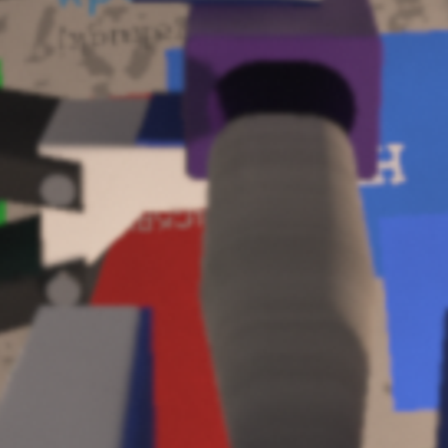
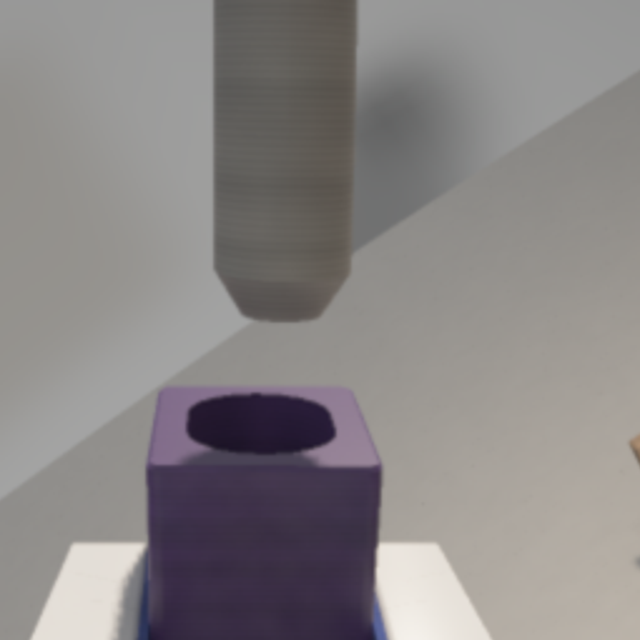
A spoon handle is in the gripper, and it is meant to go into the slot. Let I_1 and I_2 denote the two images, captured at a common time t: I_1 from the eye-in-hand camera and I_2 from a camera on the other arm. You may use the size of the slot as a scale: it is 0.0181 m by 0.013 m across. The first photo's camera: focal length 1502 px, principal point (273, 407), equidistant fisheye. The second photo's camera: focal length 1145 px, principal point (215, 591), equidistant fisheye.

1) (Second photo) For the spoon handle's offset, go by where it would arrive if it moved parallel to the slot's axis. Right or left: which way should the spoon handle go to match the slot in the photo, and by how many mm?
Left, 1.6 mm
